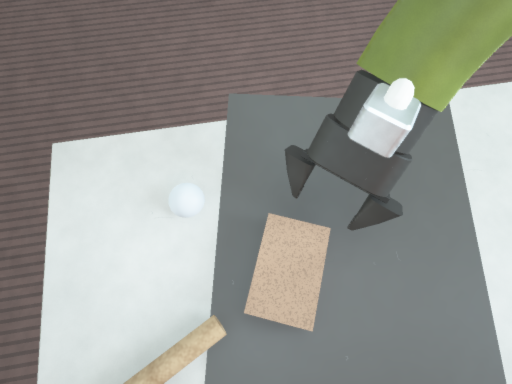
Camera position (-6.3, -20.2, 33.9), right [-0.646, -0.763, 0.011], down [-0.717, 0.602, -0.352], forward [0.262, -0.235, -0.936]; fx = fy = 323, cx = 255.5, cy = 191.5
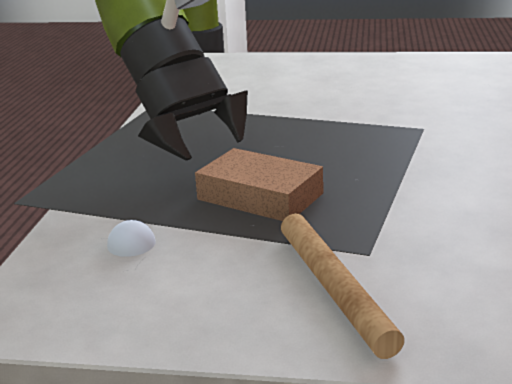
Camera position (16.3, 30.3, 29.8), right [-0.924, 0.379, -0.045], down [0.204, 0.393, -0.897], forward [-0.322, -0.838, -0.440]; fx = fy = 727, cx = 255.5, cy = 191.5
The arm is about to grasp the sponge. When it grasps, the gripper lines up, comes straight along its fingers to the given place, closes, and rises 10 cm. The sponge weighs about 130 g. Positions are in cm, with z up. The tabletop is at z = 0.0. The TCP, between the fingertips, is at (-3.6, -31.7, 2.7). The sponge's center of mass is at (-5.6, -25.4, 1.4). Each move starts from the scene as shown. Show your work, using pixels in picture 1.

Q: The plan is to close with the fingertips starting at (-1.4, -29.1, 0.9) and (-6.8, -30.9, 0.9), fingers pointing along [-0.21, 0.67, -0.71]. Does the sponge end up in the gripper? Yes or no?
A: Open fingertips: (287, 217) and (334, 245)
Their height above the table: 0.9 cm
Way in: clear.
The fingers overlap it by 1.3 cm from their tips.
They meet a corner or a slope.
That's too steep for friction to hold.
Answer: No

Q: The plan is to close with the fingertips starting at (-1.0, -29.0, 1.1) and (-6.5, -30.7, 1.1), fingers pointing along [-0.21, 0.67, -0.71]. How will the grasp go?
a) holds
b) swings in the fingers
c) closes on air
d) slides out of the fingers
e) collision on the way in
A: Open fingertips: (283, 214) and (331, 243)
Their height above the table: 1.1 cm
Way in: clear.
The fingers overlap it by 1.3 cm from their tips.
They meet a corner or a slope.
That's too steep for friction to hold.
Answer: d
